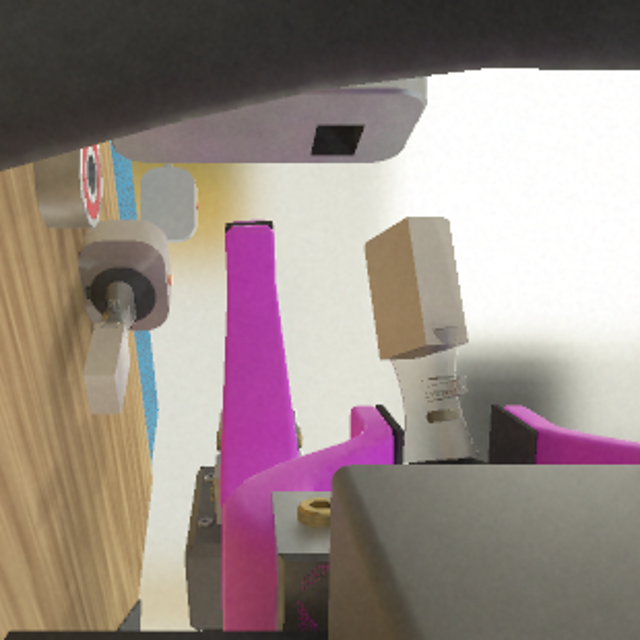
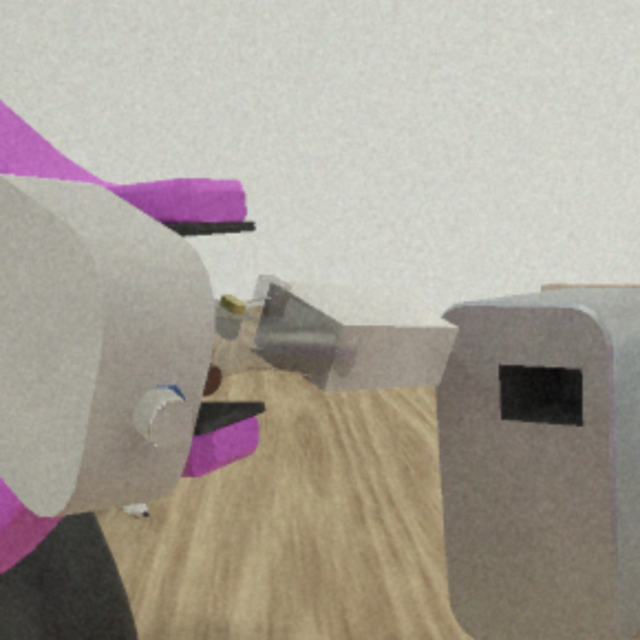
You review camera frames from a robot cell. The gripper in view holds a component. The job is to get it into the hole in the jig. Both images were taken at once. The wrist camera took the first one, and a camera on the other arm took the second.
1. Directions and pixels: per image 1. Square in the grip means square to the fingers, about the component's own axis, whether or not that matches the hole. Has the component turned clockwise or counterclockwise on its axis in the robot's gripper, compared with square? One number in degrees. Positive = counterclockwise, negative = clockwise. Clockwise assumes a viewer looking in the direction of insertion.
-22
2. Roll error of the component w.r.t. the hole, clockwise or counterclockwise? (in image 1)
clockwise
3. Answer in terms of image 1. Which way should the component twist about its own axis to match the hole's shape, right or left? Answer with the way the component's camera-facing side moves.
left
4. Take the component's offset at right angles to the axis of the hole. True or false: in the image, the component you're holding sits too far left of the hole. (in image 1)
False
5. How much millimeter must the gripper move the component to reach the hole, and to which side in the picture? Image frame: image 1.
14.0 mm to the left
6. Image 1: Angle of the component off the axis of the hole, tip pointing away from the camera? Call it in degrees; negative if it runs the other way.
1
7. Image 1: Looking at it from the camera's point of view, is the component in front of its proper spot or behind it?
front
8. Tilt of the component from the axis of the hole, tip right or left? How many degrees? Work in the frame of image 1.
left, 7 degrees
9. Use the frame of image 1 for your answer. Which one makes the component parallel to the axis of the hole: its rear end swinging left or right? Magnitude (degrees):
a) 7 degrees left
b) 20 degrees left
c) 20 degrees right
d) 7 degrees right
a
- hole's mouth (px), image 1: (336, 140)
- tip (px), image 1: (404, 230)
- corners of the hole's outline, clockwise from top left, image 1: (317, 124), (365, 124), (353, 155), (310, 155)
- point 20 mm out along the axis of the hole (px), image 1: (337, 230)
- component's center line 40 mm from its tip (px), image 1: (433, 424)
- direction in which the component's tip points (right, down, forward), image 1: [-0.11, -0.99, 0.13]
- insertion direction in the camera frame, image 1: [0.00, -1.00, 0.09]
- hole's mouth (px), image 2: (540, 394)
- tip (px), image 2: (414, 335)
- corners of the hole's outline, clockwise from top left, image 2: (498, 364), (581, 368), (583, 426), (500, 420)
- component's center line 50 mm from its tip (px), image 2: (153, 335)
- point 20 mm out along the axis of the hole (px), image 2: (474, 414)
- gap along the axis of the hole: 22.6 mm
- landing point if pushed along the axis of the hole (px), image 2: (493, 321)
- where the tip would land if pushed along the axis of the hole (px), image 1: (402, 123)
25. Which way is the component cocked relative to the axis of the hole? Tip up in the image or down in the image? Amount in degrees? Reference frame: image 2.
down, 7 degrees
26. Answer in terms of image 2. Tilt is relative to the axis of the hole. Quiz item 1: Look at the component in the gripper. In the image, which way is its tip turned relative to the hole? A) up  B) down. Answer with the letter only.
B
